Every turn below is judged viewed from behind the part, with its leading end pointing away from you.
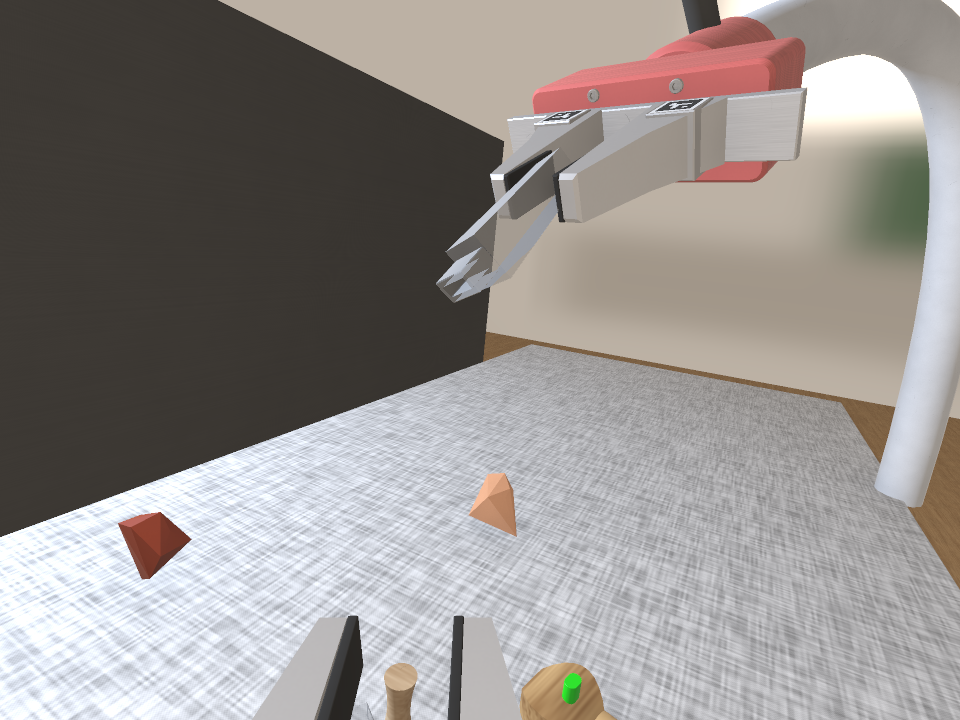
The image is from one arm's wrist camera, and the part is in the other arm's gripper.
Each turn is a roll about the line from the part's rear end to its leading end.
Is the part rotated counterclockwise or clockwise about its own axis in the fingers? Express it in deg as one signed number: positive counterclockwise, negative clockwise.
-26
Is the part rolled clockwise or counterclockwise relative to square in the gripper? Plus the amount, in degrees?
26 deg clockwise
